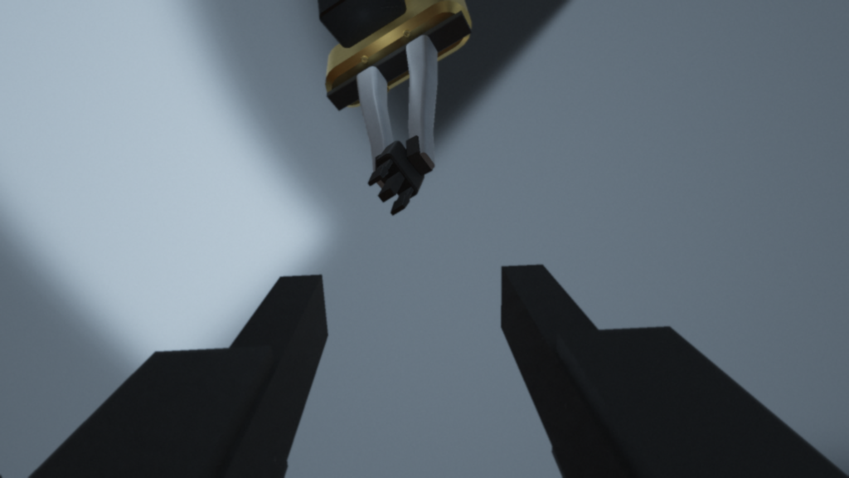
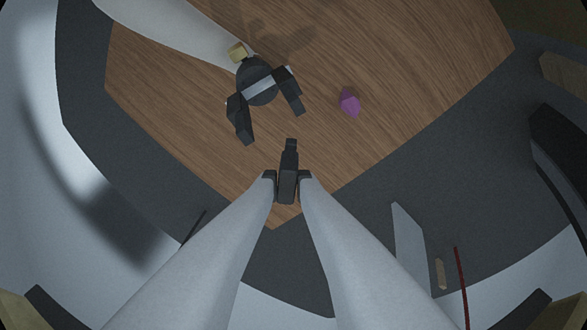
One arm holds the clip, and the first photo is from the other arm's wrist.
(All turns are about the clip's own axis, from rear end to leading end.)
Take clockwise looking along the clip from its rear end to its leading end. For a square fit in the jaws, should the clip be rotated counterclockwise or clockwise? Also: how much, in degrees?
counterclockwise, 6°
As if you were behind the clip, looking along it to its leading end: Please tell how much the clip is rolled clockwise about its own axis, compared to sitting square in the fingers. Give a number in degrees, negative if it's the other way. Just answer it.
6
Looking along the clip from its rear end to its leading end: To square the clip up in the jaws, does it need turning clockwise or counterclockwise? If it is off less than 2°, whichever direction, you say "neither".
counterclockwise
